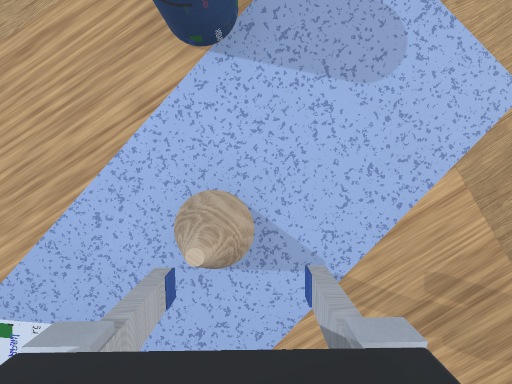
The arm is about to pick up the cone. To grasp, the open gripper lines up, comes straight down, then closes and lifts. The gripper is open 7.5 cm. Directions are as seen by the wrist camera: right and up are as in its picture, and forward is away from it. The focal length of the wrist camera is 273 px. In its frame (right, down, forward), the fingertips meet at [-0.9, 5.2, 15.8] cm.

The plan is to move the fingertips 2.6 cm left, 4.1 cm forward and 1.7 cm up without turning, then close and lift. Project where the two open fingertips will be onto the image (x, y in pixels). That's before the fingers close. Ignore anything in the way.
[156, 241] and [259, 239]

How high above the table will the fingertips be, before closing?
6.0 cm

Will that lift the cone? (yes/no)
yes
